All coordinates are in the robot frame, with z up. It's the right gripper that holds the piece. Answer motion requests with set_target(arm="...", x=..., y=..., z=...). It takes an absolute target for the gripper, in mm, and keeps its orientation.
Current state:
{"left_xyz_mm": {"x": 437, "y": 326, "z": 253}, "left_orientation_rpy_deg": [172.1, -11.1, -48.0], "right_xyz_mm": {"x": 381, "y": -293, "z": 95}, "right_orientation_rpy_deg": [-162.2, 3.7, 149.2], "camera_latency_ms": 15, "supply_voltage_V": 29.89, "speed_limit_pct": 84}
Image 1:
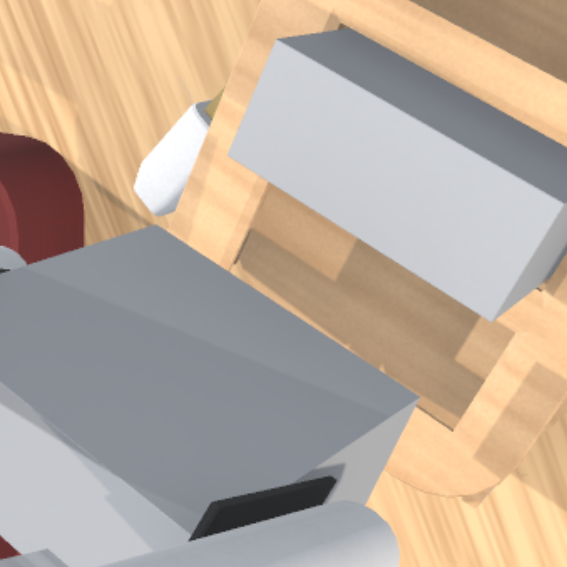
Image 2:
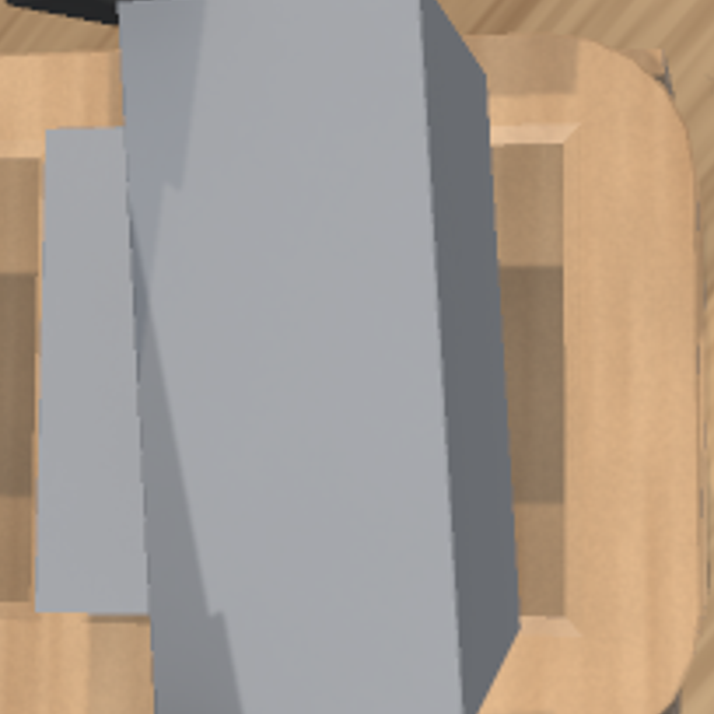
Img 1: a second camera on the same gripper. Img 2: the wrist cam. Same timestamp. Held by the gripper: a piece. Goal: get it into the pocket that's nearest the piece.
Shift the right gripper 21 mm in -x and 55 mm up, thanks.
set_target(arm="right", x=360, y=-293, z=150)
